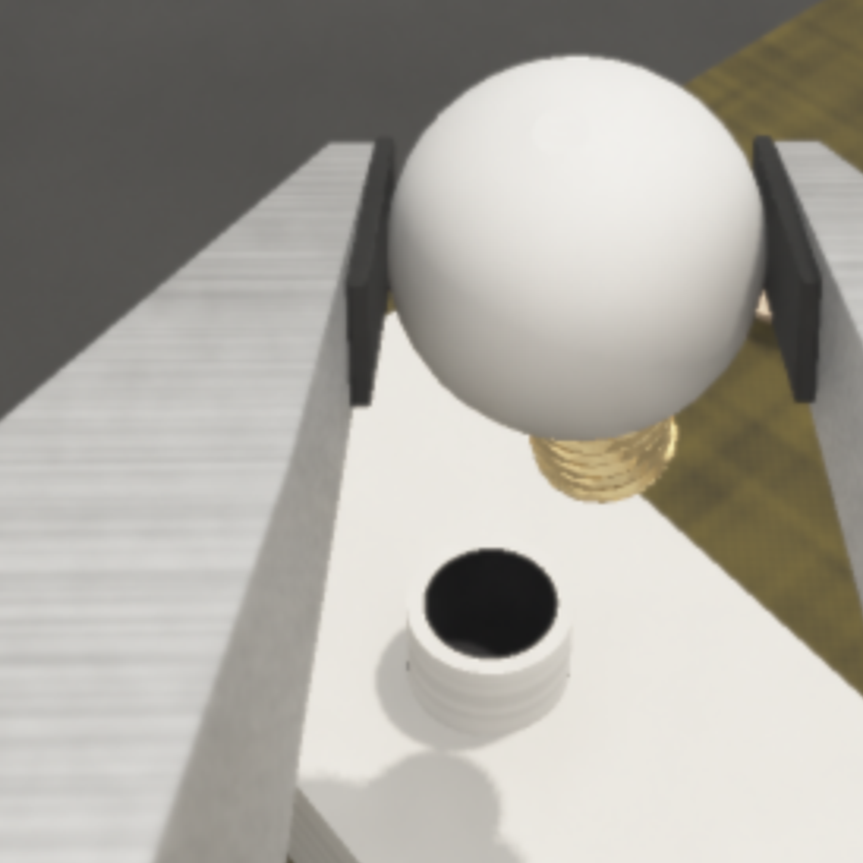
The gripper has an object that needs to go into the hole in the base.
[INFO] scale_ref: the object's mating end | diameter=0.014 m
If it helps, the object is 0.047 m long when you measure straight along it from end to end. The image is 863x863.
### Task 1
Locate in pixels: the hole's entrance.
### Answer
[490, 602]
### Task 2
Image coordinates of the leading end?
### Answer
[603, 439]
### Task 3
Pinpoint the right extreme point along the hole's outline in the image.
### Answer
[558, 606]
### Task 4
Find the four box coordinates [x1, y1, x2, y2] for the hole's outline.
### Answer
[423, 547, 558, 659]
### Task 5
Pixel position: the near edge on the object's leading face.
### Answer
[602, 505]
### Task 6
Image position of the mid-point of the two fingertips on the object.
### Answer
[574, 190]
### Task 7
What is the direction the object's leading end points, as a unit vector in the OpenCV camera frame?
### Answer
[0.07, 0.64, 0.77]
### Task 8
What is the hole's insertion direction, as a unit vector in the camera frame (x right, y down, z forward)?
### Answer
[-0.05, 0.80, 0.60]
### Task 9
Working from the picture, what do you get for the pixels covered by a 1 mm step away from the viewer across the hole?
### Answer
7.6
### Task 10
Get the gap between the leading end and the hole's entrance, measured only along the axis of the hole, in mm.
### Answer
36.0 mm
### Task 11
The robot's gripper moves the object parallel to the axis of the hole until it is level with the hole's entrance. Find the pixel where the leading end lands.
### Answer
[583, 671]
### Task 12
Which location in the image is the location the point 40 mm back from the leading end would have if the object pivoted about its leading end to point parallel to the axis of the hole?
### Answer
[631, 105]
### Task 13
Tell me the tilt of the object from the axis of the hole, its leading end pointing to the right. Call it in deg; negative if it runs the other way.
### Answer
7
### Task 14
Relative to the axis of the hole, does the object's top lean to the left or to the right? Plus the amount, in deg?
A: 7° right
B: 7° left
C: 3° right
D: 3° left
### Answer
B
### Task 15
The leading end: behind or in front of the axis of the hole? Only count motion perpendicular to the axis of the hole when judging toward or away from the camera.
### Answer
in front
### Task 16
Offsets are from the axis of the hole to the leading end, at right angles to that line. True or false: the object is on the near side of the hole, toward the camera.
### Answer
True
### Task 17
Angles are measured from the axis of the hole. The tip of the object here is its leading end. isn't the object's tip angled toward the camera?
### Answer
no
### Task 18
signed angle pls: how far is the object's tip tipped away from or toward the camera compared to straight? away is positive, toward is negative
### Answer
+14°
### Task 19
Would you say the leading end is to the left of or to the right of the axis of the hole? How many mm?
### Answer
right, 10.3 mm
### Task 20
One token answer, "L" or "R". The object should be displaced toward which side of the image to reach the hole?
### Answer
L
